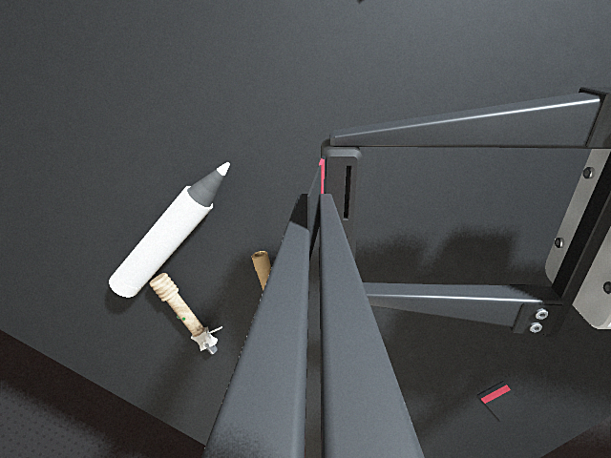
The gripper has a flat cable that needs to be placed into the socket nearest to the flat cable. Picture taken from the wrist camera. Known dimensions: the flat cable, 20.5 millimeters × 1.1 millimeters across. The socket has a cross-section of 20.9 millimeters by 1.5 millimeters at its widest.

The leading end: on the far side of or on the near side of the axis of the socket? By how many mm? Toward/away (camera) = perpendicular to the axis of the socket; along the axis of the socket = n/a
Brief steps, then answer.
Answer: Leading end at (323, 183), socket at (347, 193)
Gap along the axis ≈ 0.8 mm
Pushed straight in, it lands at (323, 182)
Its miss has a component of 14.3 px to the near side
Scale that way ≈ 2.56 px/mm
Offset = 14.3 / 2.56 = 5.6 mm
So: 5.6 mm to the near side

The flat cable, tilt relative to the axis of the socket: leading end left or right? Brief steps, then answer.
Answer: Leading end at (323, 183)
30 mm back along its center line: (310, 223)
If it were straight, that would be at (325, 224)
The difference has a component of 14.5 px left
At about 3.55 px/mm, that's 14.5 / 3.55 = 4.1 mm
Its rear end leans asin(4.1 / 30) = 8° that way, so its leading end points right
So: Right

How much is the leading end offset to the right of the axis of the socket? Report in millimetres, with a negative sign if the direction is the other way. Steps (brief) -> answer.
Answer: Leading end at (323, 183), socket at (347, 193)
Gap along the axis ≈ 0.8 mm
Pushed straight in, it lands at (323, 182)
Its miss has a component of 22.1 px left
Scale that way ≈ 2.79 px/mm
Offset = 22.1 / 2.79 = 7.9 mm
So: -7.9

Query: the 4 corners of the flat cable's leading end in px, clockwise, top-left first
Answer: (322, 155), (325, 155), (324, 209), (321, 209)

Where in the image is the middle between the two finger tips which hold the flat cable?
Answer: (314, 203)

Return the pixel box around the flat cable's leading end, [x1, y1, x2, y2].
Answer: [321, 155, 325, 209]
